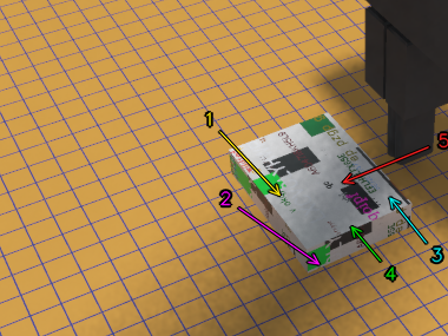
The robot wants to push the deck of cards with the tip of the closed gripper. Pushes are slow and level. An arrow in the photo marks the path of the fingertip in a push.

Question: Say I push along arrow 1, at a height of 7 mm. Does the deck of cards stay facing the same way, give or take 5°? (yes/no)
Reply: no
